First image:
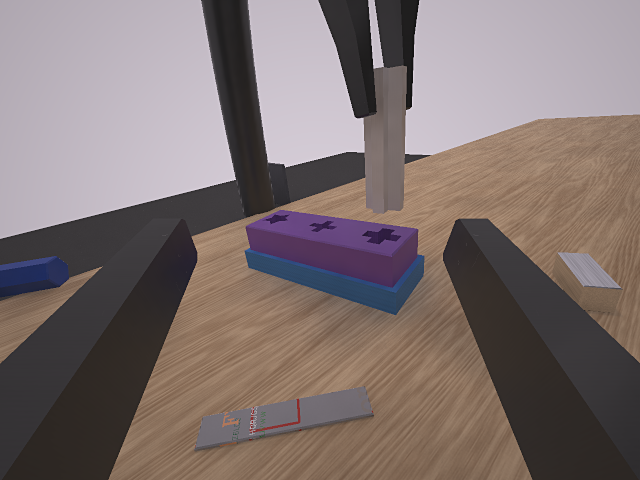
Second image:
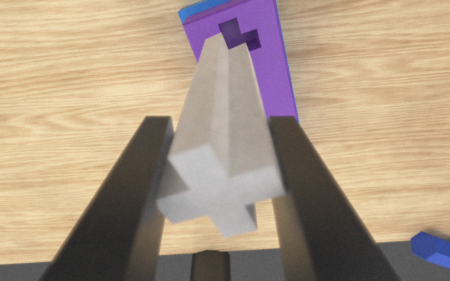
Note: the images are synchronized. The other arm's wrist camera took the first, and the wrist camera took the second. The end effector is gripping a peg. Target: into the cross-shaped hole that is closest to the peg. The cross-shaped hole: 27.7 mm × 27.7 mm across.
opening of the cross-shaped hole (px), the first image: (381, 235)
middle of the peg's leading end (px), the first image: (384, 208)
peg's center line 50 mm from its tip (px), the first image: (384, 136)
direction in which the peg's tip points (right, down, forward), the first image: [0.09, 0.91, 0.40]
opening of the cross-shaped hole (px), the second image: (234, 46)
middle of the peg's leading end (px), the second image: (223, 61)
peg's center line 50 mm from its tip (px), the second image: (221, 108)
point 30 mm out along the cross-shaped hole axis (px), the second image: (238, 63)
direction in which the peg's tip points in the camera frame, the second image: [0.03, -0.56, 0.83]
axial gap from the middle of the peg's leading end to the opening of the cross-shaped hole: 19.7 mm
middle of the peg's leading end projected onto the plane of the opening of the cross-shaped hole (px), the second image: (223, 50)
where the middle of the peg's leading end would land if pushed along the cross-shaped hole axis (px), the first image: (385, 232)
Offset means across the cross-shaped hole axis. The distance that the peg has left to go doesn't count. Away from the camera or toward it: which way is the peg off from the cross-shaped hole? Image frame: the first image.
away
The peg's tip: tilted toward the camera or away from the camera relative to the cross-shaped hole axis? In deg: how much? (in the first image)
toward, 1°
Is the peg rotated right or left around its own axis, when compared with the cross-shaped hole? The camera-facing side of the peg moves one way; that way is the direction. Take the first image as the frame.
right
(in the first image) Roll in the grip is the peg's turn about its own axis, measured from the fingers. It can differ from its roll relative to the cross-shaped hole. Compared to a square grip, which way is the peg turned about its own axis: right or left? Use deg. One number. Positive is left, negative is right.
-24
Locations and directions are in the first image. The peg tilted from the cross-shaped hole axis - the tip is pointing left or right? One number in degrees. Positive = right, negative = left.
-1
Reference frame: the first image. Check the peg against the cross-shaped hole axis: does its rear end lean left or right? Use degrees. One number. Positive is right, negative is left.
1
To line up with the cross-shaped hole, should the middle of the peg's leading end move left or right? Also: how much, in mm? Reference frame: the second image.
right, 6.2 mm
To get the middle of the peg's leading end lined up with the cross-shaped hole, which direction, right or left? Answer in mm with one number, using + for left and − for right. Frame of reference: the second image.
-6.2
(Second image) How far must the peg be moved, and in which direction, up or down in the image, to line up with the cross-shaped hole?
2.0 mm up
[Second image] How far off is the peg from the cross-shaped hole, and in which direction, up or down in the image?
2.0 mm down
